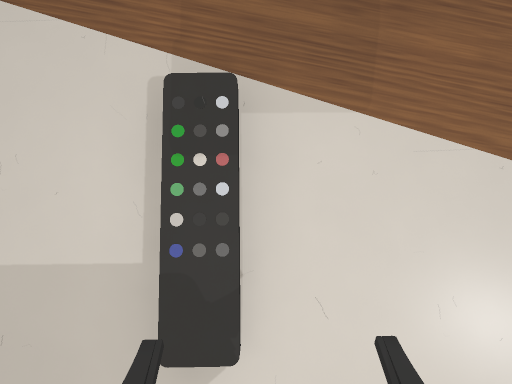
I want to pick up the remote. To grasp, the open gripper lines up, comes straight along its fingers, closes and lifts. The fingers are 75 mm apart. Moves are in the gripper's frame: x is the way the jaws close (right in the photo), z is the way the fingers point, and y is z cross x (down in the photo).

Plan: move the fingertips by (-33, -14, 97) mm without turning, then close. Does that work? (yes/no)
yes

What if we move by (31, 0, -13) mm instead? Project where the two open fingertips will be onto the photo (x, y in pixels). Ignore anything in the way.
(250, 376) and (480, 372)

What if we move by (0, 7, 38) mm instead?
(182, 277) and (347, 275)
